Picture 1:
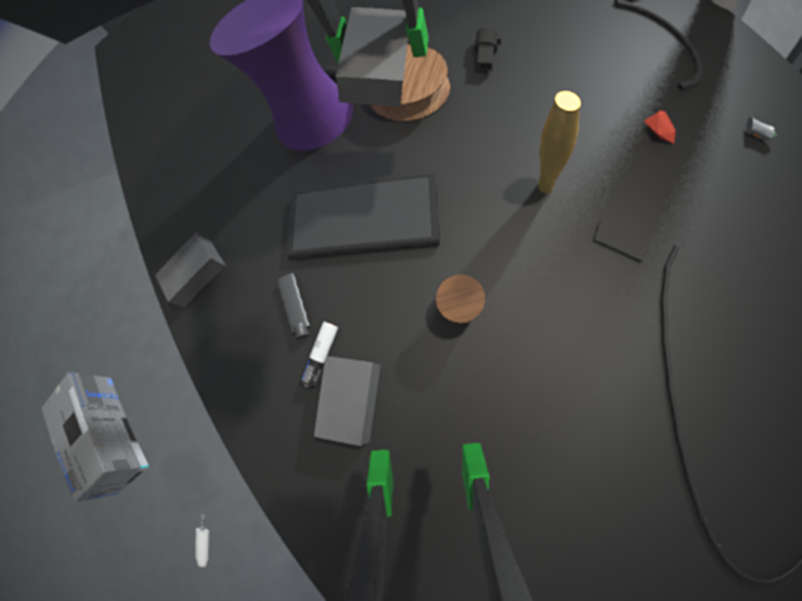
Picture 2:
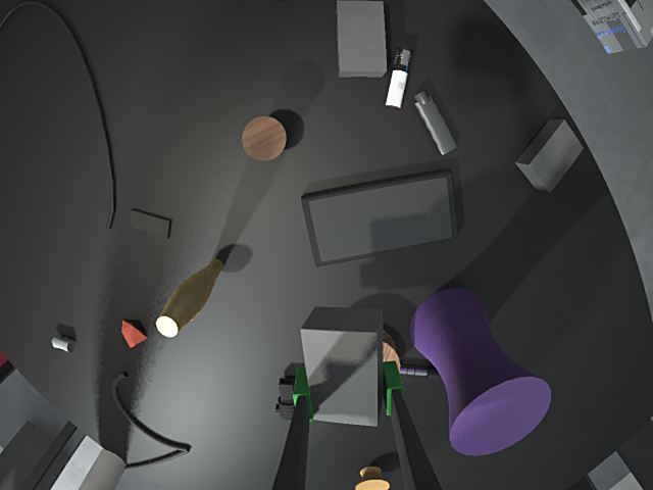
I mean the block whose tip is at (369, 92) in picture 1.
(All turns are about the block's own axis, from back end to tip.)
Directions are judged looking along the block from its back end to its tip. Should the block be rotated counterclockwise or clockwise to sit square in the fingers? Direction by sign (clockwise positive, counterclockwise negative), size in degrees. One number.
14
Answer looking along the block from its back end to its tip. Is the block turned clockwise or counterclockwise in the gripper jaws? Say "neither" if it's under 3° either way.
Counterclockwise
